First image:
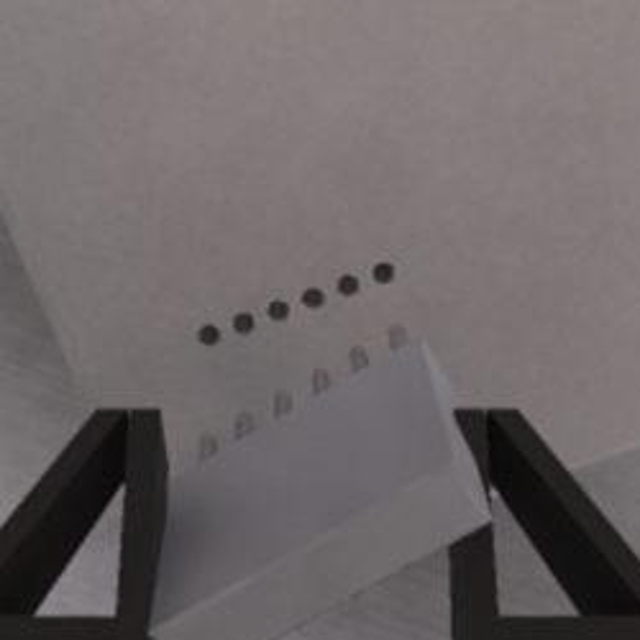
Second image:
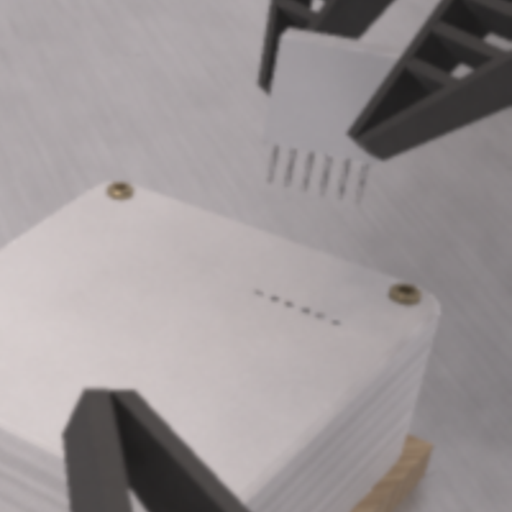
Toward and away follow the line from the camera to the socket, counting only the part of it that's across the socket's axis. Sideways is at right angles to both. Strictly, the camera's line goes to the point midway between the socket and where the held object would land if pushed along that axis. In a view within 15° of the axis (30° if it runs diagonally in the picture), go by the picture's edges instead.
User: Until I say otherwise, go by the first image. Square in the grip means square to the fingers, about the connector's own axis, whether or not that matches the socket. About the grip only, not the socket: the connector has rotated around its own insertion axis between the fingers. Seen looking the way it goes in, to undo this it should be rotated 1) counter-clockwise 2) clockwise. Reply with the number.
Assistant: 2
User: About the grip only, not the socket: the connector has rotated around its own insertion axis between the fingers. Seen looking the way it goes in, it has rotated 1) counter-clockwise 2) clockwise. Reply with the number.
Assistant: 1
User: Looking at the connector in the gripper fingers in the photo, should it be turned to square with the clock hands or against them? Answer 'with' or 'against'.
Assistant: with
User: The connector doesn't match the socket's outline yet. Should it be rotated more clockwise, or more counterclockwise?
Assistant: It should be rotated more clockwise.
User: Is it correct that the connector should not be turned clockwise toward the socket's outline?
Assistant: No
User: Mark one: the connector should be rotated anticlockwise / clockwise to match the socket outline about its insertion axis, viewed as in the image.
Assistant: clockwise
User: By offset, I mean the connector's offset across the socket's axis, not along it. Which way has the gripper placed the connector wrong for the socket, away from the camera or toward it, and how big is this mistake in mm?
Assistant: Toward the camera, 2 mm.
